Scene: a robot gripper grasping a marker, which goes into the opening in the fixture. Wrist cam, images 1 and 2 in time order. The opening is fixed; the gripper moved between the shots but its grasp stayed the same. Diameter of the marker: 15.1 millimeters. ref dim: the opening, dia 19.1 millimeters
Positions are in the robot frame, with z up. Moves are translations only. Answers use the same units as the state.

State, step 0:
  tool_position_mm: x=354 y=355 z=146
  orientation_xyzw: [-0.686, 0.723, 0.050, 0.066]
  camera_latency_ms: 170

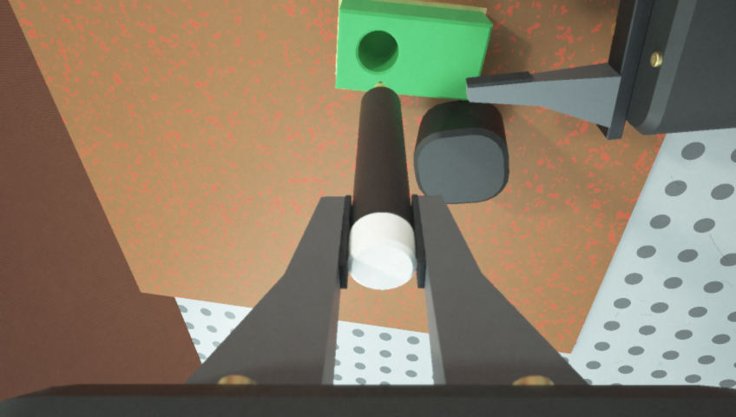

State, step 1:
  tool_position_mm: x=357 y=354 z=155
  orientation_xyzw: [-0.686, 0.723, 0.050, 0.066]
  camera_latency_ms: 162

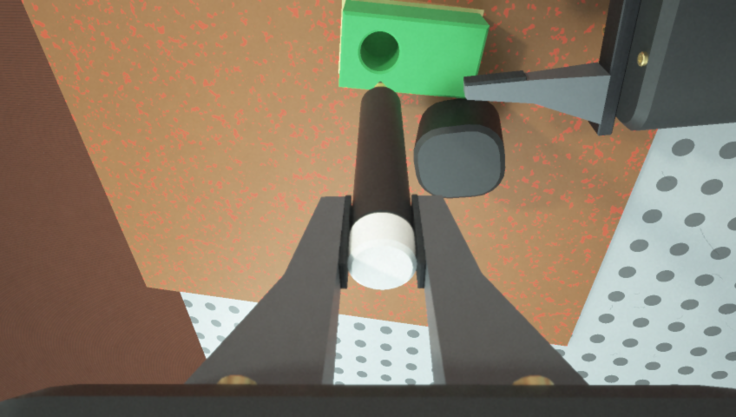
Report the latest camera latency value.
162 ms
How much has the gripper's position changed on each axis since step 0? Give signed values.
x=3 y=-1 z=9
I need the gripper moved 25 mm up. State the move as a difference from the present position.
x=0 y=0 z=25
